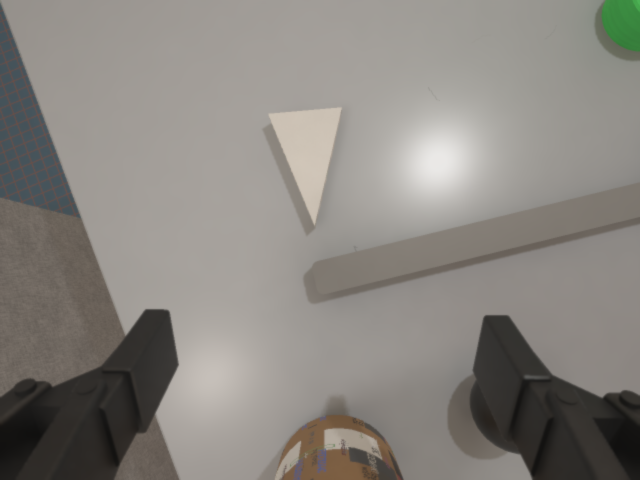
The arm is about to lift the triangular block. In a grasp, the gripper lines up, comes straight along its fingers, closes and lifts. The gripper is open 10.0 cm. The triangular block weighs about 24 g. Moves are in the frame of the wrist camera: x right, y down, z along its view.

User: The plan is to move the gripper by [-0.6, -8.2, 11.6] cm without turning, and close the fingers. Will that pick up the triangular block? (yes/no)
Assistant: no

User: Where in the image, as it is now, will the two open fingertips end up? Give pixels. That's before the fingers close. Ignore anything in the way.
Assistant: [231, 160] and [394, 162]

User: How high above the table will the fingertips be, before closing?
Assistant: 2.2 cm

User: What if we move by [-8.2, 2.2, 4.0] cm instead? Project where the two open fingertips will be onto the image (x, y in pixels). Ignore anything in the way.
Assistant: [17, 366] and [248, 371]

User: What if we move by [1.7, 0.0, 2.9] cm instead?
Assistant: [242, 321] and [491, 325]

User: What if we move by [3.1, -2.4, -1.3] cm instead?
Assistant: [263, 270] and [599, 275]

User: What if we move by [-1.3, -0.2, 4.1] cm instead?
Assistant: [178, 310] and [409, 314]

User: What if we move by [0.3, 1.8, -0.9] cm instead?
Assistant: [173, 403] and [498, 410]

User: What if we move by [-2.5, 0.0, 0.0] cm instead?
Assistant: [100, 338] and [401, 344]

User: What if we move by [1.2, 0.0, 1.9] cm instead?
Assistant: [224, 327] and [490, 332]
